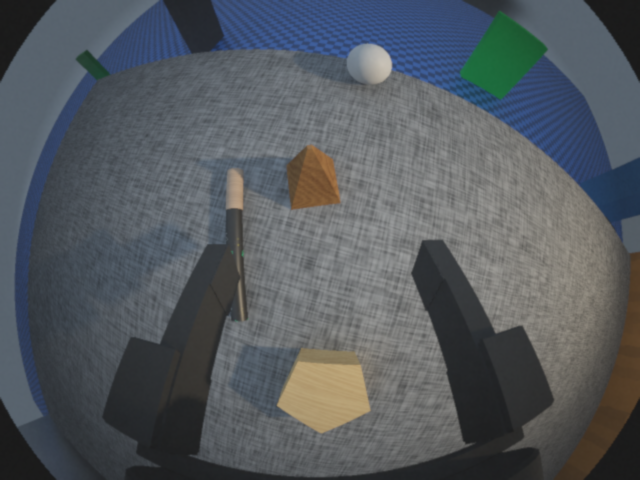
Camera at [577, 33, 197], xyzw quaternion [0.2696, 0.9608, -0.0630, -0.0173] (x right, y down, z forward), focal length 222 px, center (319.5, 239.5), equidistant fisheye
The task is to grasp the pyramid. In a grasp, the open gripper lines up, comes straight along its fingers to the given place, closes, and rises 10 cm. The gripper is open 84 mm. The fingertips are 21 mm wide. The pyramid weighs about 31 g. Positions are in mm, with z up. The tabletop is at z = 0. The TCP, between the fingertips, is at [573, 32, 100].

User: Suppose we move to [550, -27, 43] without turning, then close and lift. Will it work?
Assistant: No.

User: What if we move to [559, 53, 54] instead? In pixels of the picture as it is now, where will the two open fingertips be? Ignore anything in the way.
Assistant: [294, 281] and [418, 276]

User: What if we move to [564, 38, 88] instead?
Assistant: [264, 262] and [424, 258]

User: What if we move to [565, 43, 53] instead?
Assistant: [279, 272] and [404, 268]

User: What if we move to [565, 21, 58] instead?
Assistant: [261, 242] and [391, 240]

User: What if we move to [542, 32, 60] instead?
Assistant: [299, 238] and [425, 236]

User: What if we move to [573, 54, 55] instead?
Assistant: [277, 293] and [404, 288]

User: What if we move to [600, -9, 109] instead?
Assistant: [154, 217] and [320, 208]

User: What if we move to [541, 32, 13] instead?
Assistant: [305, 245] and [402, 243]
